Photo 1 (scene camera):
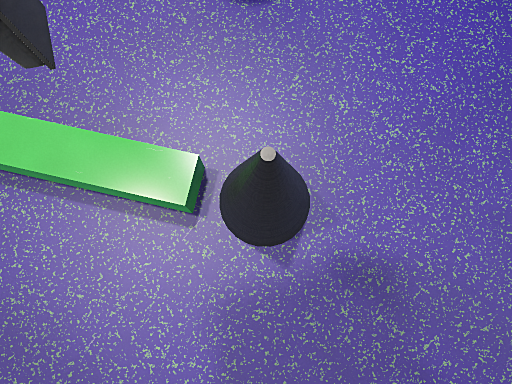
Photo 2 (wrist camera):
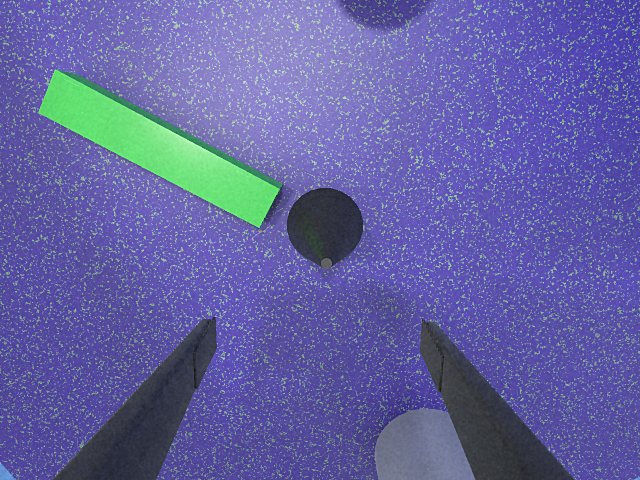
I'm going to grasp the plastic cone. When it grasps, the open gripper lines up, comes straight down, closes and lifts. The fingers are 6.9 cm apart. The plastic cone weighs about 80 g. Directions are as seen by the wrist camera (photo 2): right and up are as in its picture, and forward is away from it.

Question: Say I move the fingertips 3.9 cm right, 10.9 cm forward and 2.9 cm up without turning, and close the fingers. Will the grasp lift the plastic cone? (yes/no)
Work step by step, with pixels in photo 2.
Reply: Open fingertips: [326, 244] and [447, 245]
Their height above the table: 7.5 cm
Way in: a finger hits the plastic cone at [325, 264].
Answer: no
